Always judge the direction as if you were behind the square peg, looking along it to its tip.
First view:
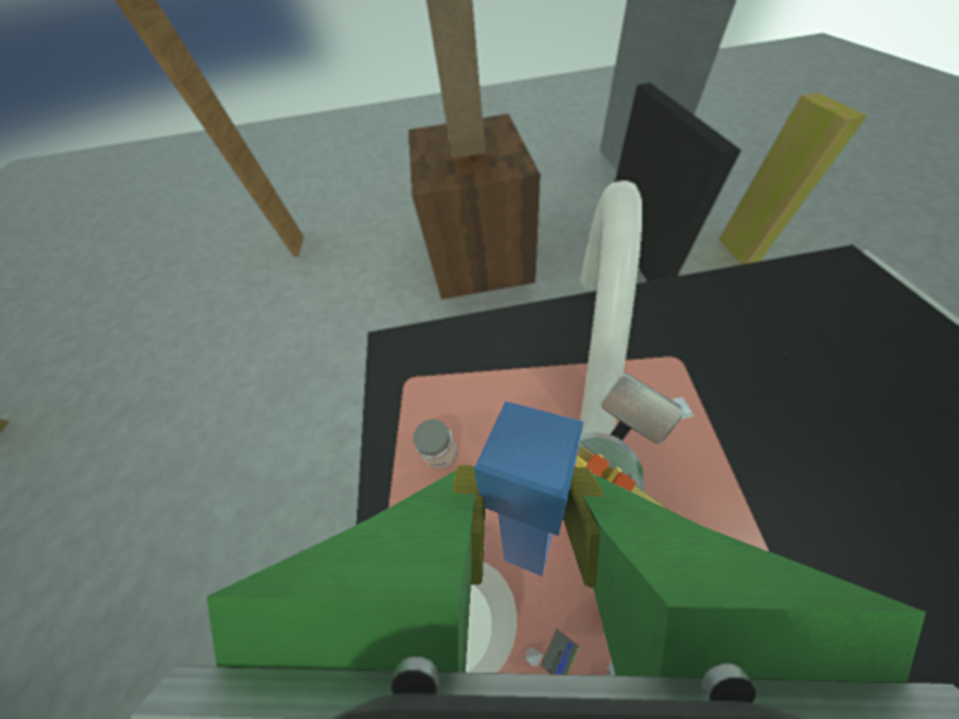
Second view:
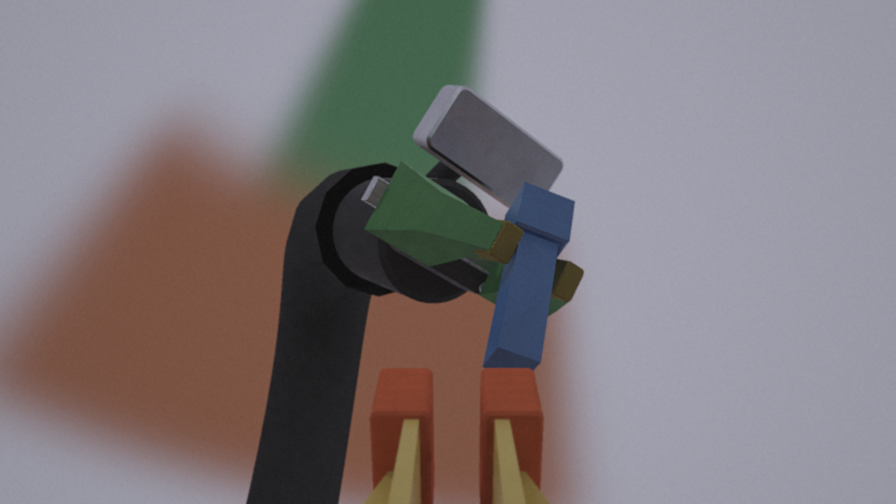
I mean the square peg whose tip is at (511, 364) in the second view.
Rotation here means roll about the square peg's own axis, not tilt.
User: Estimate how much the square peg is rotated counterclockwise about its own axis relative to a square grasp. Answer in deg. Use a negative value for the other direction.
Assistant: -21
